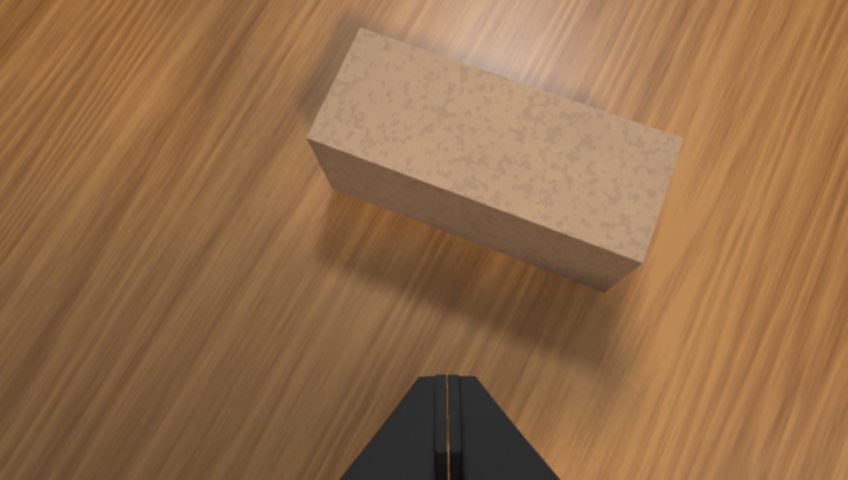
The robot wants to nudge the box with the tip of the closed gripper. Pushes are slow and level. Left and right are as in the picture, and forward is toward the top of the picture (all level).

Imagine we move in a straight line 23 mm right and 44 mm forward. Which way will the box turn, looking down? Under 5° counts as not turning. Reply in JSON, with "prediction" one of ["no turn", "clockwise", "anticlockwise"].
{"prediction": "anticlockwise"}

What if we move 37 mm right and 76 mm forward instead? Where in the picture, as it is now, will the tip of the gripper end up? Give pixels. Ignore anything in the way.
[615, 33]

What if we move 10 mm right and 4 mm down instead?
[500, 394]
